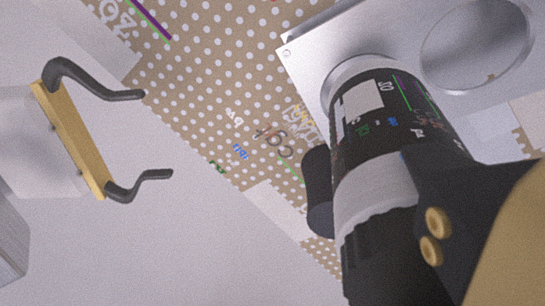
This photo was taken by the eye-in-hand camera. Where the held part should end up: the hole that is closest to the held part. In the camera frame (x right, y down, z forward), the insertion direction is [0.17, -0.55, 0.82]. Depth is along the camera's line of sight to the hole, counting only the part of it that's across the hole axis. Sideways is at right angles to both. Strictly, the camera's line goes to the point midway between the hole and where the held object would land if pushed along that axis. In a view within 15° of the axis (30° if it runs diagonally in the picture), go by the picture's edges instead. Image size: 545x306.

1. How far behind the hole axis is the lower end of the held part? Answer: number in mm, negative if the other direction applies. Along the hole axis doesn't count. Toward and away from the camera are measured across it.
-10.6
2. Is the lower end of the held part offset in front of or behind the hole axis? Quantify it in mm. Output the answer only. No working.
in front, 10.6 mm
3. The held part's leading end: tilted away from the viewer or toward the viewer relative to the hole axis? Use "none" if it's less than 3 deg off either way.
none
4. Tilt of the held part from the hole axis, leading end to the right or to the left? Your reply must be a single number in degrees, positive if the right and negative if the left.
2
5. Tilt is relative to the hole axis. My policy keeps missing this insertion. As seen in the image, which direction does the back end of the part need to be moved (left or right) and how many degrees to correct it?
Right, 2 degrees
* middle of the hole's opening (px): (363, 95)
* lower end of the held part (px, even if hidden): (372, 98)
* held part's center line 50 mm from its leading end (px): (388, 148)
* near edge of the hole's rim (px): (350, 60)
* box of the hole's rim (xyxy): [322, 56, 407, 129]
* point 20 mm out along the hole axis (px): (368, 108)
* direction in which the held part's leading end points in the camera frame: [0.19, -0.57, 0.80]
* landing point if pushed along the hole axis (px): (364, 80)
